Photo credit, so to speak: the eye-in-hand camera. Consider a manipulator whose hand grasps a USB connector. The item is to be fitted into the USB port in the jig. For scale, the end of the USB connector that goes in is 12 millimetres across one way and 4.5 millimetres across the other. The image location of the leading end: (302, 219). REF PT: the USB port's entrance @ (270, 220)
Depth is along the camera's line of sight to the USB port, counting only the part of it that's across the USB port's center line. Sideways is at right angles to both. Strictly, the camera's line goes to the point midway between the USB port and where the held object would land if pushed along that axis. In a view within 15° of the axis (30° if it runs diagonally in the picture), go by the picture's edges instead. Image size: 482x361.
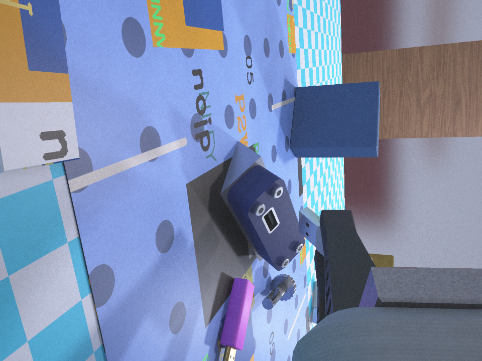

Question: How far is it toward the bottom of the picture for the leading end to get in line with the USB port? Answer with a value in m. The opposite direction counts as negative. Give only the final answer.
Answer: 0.0082
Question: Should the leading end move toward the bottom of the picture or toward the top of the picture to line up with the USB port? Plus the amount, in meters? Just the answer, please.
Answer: 0.0082 m down
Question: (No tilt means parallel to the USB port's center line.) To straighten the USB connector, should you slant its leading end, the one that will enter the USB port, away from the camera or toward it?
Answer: toward
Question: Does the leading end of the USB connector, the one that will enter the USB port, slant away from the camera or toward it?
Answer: away
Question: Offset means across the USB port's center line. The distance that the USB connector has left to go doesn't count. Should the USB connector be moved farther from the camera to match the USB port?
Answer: No
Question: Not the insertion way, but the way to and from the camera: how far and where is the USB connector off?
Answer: 1.9 mm too far from the camera
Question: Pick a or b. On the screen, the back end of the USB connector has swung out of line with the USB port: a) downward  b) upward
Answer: a
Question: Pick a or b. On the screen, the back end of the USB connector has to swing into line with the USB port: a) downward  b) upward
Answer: b
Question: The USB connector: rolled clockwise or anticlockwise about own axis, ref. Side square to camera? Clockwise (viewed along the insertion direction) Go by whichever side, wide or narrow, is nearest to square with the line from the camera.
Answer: clockwise
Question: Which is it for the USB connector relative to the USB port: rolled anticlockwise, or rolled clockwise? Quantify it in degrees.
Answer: 18° clockwise
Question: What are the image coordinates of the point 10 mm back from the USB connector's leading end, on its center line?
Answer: (318, 233)
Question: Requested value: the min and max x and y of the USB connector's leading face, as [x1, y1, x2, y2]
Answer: [298, 206, 307, 232]
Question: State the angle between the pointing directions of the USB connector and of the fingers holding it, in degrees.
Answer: 35
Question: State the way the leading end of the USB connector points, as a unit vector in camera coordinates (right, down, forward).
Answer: [-0.52, -0.47, 0.71]
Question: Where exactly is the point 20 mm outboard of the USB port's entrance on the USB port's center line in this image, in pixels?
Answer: (306, 246)
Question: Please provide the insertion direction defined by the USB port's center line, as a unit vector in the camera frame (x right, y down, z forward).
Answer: [-0.64, -0.45, 0.61]
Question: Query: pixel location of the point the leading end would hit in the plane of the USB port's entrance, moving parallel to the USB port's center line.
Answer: (283, 206)
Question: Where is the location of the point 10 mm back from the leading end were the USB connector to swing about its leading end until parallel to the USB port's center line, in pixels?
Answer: (321, 232)
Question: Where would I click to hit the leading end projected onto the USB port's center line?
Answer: (289, 234)
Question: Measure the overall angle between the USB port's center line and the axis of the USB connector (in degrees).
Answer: 9
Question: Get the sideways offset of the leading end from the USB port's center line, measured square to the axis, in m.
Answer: 0.0084
